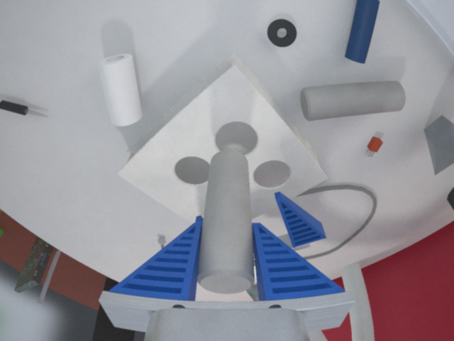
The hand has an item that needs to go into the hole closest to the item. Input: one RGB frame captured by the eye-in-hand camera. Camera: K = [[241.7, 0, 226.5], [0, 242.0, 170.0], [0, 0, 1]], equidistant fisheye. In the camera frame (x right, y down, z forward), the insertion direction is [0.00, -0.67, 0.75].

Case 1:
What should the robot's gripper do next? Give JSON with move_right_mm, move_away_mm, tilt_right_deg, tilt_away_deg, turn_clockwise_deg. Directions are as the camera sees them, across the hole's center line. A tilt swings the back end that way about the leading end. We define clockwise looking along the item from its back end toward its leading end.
{"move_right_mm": 6.2, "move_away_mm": -8.2, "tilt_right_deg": 1, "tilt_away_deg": 2, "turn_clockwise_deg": 0}
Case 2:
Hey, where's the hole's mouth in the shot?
(236, 141)
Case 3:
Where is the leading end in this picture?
(229, 163)
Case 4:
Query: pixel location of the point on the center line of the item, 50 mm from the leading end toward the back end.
(227, 213)
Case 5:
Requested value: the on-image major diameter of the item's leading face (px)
32 px
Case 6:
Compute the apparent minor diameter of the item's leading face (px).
26 px
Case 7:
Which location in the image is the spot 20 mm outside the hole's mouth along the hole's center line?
(237, 156)
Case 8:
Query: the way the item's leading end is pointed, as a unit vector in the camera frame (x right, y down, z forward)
[0.03, -0.64, 0.77]
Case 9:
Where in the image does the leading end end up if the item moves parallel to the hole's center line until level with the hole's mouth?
(229, 149)
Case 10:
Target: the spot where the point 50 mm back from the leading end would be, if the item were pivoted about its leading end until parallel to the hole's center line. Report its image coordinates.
(229, 215)
